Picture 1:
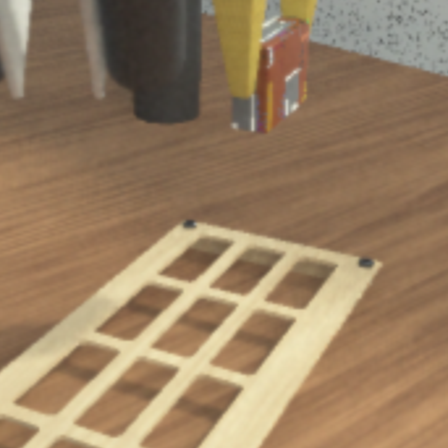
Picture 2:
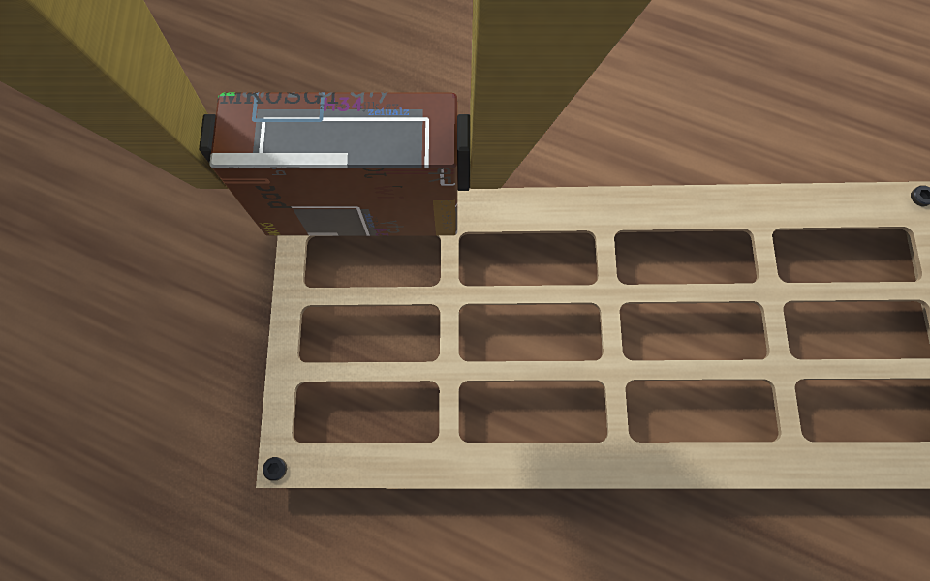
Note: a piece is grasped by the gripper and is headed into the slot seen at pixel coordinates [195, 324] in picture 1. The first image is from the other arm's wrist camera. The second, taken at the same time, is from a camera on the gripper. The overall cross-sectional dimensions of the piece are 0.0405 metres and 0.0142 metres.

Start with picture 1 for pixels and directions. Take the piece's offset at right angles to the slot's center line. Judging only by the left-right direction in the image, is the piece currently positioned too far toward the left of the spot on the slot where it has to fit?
No

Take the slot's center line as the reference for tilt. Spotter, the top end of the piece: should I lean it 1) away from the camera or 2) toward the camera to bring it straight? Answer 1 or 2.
1

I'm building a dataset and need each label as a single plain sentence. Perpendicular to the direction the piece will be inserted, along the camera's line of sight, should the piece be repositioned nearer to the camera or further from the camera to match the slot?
It should be repositioned nearer to the camera.

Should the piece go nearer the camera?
Yes

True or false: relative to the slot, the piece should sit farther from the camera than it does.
False
